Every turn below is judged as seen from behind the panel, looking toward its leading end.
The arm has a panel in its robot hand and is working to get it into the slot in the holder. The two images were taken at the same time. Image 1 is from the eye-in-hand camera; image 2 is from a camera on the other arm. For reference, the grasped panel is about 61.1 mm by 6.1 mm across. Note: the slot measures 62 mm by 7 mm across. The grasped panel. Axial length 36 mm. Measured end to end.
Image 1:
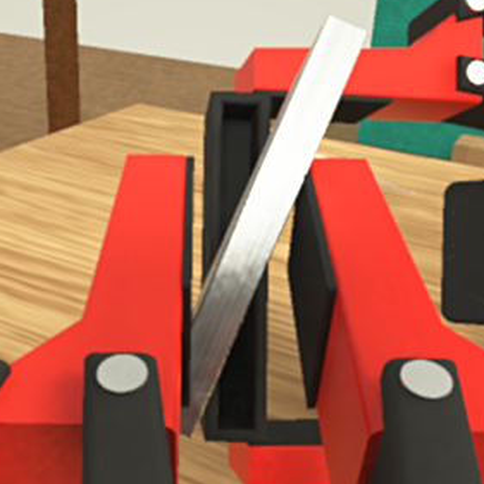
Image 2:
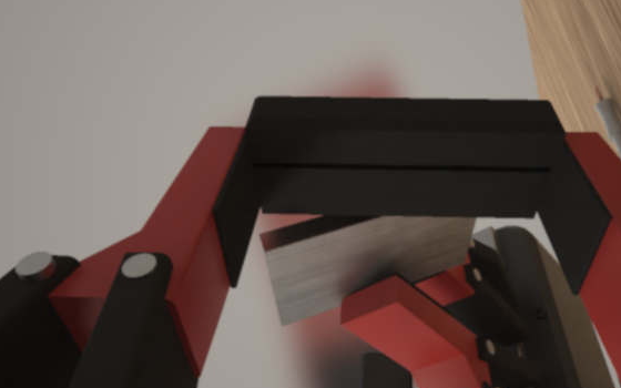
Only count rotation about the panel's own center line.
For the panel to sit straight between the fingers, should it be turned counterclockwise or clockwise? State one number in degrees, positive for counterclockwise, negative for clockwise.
23
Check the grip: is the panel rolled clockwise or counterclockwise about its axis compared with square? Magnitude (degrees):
23° clockwise
